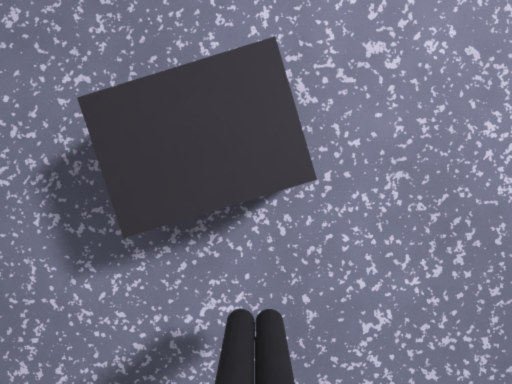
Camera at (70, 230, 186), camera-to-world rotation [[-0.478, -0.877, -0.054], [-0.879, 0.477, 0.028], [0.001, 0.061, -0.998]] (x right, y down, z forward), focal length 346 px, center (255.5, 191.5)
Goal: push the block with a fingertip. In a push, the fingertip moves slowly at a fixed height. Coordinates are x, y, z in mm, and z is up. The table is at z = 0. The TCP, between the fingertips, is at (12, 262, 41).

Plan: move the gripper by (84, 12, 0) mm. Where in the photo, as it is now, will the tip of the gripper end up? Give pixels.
(134, 166)

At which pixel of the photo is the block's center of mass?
(206, 143)

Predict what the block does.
It slides, and turns clockwise by about 35° (seen from above).
